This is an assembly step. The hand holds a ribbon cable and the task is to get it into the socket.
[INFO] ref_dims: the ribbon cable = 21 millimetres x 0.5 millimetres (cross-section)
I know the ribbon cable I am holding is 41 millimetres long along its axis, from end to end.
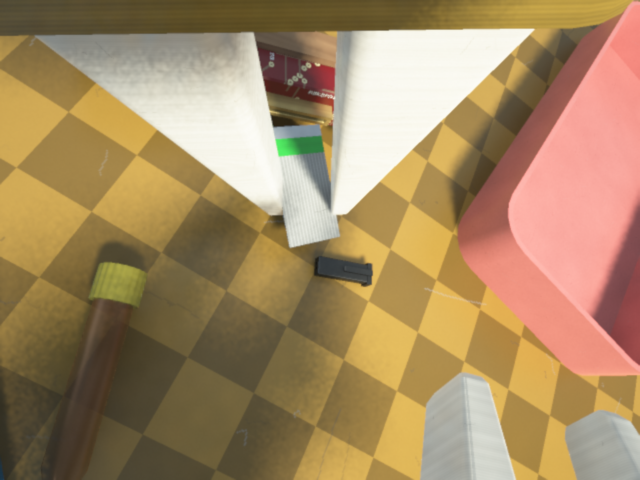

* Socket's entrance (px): (296, 115)
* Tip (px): (293, 126)
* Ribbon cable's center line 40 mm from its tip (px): (315, 239)
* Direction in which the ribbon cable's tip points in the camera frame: [-0.18, -0.98, -0.05]
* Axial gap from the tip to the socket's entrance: 5.4 mm
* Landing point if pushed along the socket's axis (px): (293, 112)
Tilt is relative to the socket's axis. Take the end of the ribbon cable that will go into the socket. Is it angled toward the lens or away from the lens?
Toward the lens
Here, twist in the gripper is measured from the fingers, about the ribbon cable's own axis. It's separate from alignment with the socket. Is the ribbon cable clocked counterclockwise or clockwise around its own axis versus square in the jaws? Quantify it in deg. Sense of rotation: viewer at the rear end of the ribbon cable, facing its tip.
Clockwise, 32°
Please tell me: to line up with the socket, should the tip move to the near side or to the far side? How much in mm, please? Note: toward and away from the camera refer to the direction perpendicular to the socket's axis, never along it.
Far side, 2.0 mm
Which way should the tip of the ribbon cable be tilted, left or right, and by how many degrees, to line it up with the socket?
Right, 10 degrees
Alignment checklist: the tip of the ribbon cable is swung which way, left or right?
left
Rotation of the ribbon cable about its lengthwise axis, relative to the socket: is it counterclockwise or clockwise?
Clockwise
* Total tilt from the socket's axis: 21°
